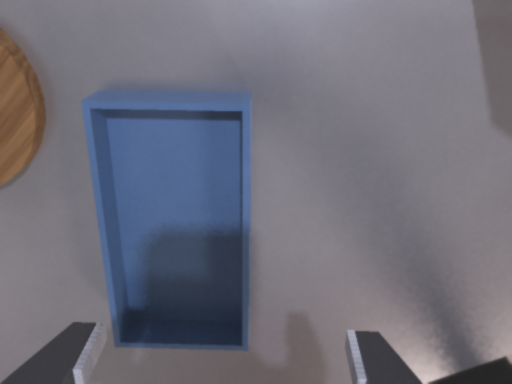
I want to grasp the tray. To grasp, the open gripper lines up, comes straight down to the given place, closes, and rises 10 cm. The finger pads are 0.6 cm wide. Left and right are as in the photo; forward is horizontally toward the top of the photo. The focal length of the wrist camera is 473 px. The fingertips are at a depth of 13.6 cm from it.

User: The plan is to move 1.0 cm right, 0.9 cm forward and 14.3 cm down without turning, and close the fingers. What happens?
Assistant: It's held firmly, and lifts cleanly.
